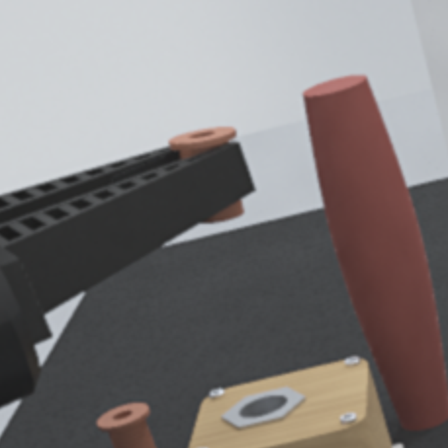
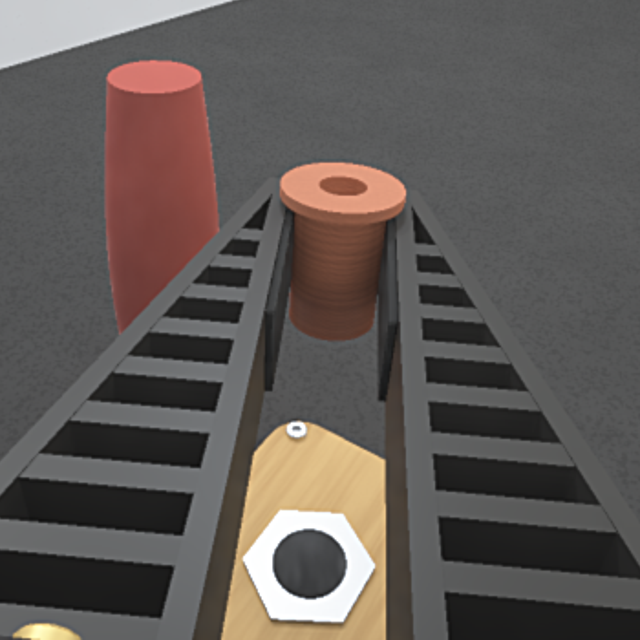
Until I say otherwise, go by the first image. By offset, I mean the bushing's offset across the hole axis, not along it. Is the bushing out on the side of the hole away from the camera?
Yes
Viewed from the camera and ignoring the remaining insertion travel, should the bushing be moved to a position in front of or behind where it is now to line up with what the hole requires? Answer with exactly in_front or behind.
in_front
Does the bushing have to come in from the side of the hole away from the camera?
Yes
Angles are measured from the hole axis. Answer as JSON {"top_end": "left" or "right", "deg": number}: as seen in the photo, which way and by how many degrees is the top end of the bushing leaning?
{"top_end": "right", "deg": 5}
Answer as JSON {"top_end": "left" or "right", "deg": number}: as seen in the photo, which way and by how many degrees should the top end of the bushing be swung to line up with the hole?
{"top_end": "left", "deg": 5}
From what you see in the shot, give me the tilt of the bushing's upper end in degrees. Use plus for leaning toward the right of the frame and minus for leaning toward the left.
5°
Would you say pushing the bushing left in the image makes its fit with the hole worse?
No
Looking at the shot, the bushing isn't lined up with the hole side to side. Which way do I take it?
Left
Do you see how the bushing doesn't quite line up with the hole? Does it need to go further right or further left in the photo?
It needs to go further left.
